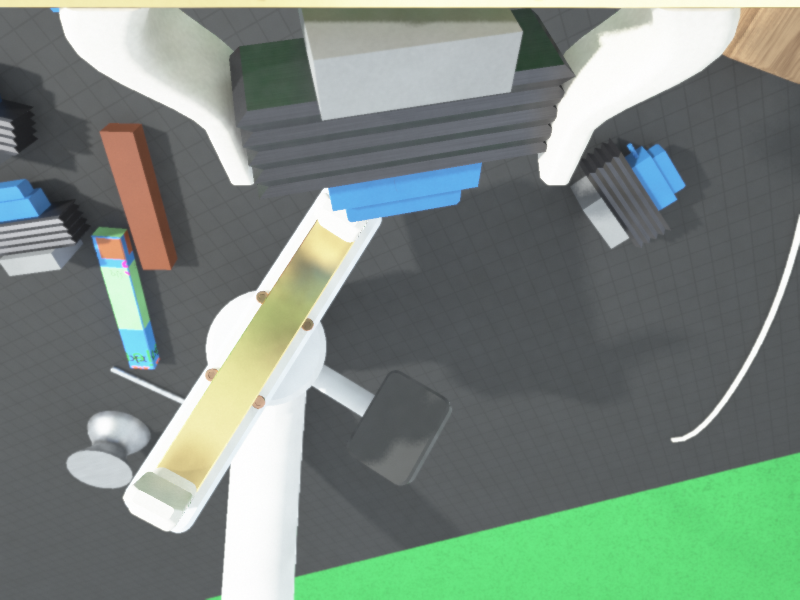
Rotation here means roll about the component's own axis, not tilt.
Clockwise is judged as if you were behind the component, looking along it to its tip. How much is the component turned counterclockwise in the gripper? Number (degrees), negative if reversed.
13

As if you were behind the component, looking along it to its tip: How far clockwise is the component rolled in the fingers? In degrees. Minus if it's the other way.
-13
